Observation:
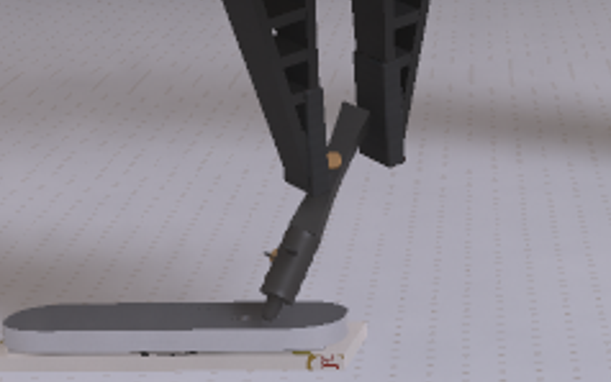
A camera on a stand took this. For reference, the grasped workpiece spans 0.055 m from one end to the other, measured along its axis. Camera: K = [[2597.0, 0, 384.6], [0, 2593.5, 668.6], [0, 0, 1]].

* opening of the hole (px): (240, 318)
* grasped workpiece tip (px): (266, 319)
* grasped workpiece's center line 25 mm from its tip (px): (308, 224)
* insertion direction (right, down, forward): [0.04, 0.94, 0.34]
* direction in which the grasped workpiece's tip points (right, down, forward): [-0.40, 0.92, -0.04]

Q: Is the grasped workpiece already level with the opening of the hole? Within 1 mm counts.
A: yes
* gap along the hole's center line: 0.8 mm
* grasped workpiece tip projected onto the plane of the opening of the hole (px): (266, 322)
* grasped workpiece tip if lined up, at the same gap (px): (240, 314)
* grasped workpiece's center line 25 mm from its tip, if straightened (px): (260, 214)

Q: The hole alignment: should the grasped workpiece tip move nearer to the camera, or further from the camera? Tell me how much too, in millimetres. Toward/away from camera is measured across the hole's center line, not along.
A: Can't tell exactly from this view: somewhere between 3.0 mm nearer and 9.0 mm further. A closer look or another angle would help.

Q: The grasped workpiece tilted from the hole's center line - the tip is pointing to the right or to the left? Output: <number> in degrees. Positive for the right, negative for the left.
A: -27

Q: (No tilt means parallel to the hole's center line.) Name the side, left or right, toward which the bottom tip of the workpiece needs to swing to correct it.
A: right

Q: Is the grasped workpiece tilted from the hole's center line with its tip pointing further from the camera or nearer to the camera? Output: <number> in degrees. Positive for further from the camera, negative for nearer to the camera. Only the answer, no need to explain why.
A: -22
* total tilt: 34 degrees
